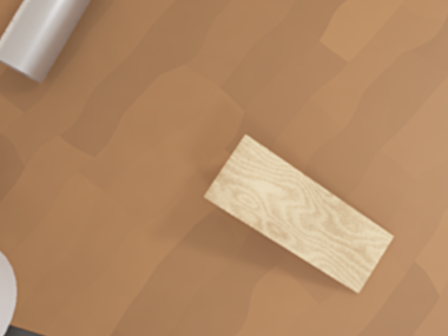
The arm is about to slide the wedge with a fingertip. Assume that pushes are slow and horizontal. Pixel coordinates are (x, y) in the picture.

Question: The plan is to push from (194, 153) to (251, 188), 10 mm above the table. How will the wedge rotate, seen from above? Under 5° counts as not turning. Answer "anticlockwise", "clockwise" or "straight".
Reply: straight
